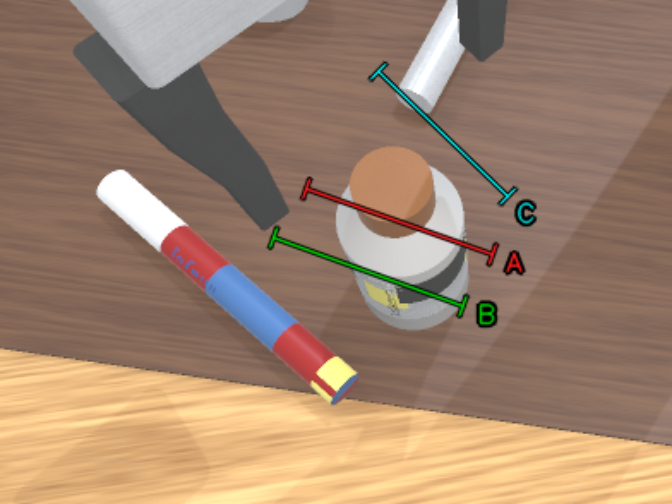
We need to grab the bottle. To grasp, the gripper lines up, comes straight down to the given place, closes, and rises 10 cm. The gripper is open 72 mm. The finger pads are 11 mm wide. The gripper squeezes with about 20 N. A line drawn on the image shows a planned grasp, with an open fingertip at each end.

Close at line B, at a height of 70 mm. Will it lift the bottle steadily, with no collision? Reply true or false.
false
